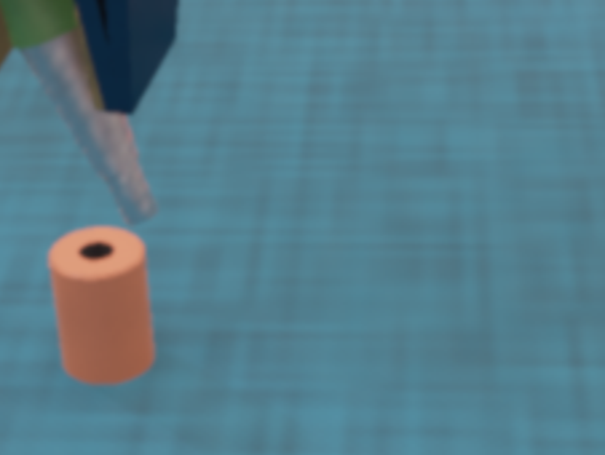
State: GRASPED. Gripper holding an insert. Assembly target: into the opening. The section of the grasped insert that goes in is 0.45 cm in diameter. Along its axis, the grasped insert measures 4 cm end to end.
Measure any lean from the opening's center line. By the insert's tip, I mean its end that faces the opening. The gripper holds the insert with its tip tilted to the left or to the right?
The tip is tilted to the right.
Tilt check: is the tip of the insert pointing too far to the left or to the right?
right
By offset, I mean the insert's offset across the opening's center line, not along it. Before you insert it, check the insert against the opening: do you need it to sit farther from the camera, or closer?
Farther
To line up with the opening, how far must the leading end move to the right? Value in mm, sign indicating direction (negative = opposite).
-6.3
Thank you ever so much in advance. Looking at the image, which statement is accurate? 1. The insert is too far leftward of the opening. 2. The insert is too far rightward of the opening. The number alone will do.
2
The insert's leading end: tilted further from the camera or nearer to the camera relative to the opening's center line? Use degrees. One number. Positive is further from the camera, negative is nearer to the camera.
-8
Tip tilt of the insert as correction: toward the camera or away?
As correction, the tip should be tilted 8° away from the camera.
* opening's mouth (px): [96, 250]
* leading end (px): [142, 216]
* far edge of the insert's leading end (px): [142, 209]
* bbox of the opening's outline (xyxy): [79, 241, 113, 260]
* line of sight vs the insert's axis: 69 deg
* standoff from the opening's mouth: 12.5 mm
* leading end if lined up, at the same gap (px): [86, 167]
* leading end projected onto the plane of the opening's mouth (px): [150, 302]
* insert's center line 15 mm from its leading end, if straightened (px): [132, 105]
